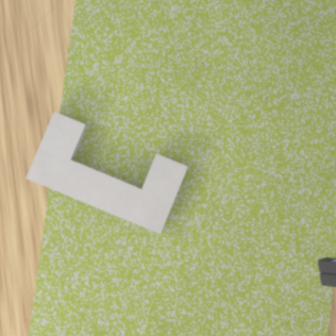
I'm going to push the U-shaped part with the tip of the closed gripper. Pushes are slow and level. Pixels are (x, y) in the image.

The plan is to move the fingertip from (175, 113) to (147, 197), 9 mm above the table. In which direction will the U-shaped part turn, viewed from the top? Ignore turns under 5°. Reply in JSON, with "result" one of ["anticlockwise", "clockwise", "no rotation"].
{"result": "clockwise"}
